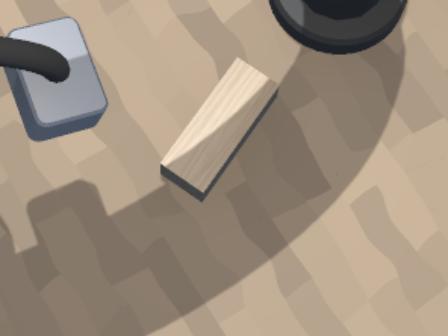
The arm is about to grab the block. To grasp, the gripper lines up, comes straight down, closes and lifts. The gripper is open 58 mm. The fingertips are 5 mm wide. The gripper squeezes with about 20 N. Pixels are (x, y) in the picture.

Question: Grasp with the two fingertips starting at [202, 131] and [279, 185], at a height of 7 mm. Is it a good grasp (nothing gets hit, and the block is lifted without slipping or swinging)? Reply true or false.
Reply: false
